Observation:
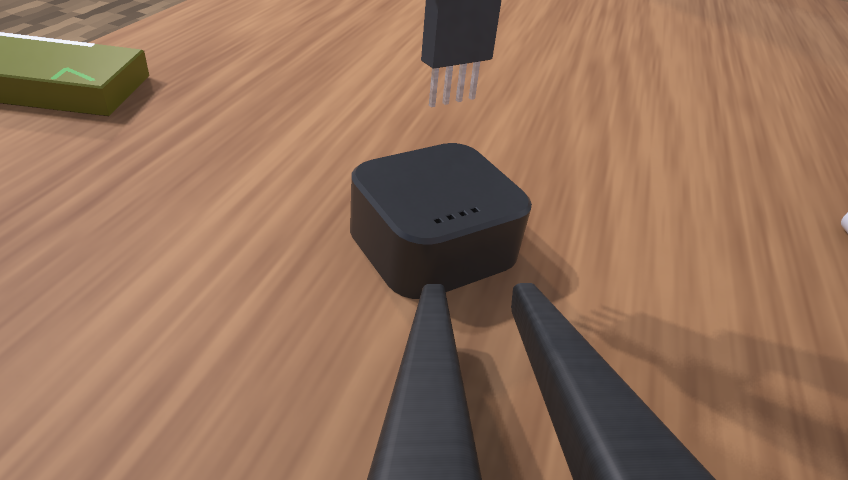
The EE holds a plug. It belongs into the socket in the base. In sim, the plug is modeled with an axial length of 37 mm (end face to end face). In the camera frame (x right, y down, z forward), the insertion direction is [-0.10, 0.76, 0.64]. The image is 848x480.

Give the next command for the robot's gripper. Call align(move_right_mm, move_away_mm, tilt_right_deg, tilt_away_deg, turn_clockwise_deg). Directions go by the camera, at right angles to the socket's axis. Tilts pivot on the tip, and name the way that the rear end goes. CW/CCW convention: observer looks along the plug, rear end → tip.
align(5.1, -6.5, 2, -2, 0)
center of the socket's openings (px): (456,214)
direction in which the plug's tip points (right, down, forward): [-0.08, 0.79, 0.61]
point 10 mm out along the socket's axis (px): (463,179)
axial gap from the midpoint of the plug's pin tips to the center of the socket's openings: 25.2 mm
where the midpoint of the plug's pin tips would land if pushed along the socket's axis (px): (438,195)
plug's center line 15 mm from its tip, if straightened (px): (462,34)
